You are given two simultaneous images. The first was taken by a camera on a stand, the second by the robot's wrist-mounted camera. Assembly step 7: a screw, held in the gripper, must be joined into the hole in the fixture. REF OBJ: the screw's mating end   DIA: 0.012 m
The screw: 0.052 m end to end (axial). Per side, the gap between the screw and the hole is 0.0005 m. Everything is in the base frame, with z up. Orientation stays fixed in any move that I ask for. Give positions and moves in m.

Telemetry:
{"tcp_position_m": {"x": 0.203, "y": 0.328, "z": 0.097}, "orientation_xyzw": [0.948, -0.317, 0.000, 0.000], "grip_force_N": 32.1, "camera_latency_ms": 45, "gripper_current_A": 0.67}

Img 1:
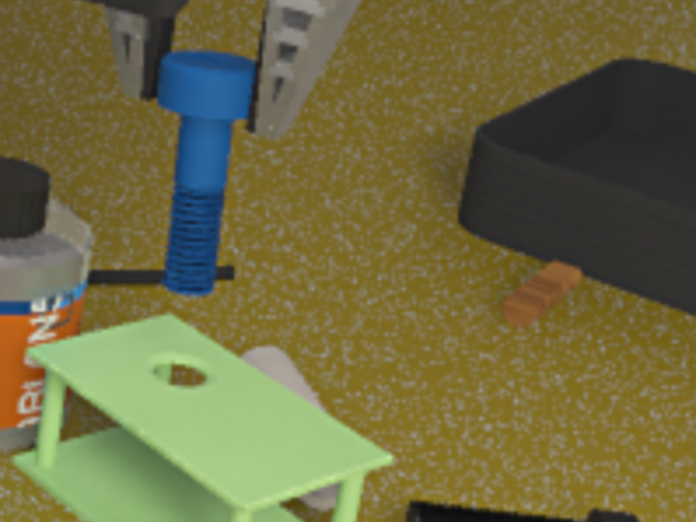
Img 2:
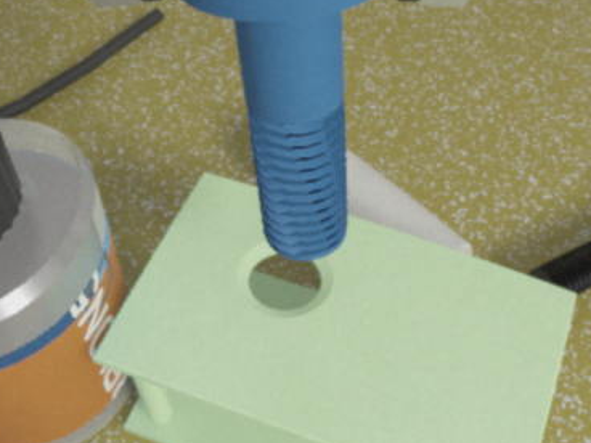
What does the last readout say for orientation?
[0.948, -0.317, 0.000, 0.000]
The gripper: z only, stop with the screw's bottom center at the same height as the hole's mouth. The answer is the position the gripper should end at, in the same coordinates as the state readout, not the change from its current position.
{"x": 0.203, "y": 0.328, "z": 0.071}
